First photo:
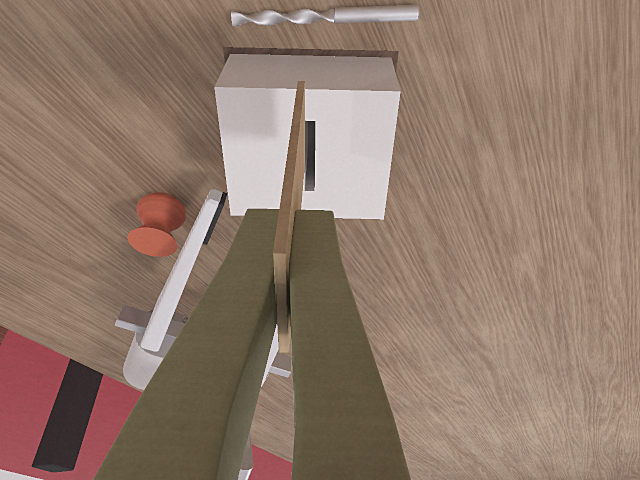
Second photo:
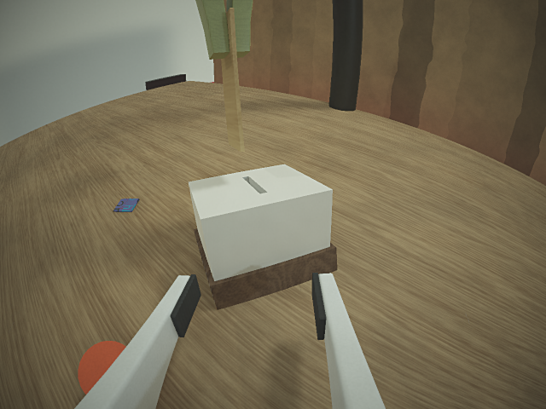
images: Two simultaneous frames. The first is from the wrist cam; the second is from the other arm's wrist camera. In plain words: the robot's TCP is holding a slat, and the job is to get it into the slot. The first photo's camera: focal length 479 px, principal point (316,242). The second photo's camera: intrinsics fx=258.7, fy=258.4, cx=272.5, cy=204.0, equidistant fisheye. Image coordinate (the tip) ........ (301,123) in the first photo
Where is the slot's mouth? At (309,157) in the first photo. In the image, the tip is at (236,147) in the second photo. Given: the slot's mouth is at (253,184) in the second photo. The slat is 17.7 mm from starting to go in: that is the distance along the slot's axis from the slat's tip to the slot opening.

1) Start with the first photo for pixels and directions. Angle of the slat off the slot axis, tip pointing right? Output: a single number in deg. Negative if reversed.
0
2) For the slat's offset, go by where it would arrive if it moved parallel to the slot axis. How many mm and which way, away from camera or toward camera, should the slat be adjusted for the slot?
23.2 mm away from the camera.
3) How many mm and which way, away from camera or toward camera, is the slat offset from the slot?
23.2 mm toward the camera.
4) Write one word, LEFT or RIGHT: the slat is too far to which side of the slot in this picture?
LEFT
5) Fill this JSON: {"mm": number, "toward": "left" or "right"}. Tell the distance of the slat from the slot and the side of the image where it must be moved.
{"mm": 4.1, "toward": "right"}
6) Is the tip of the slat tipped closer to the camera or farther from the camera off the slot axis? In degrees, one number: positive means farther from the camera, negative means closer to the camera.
0
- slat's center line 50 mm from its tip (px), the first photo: (292,210)
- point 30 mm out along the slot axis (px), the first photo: (306,200)
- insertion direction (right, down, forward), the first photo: [0.03, -0.64, 0.76]
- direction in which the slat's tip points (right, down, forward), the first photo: [0.03, -0.64, 0.76]
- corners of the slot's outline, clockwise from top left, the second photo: (242,177), (248,176), (267,192), (259,193)
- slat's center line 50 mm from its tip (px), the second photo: (229,68)
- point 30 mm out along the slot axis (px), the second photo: (249,131)
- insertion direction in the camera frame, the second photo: [0.06, 0.91, 0.41]
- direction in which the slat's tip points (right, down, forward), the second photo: [0.06, 0.91, 0.41]
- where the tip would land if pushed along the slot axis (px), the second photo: (238,174)
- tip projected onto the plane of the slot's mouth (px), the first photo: (304,102)
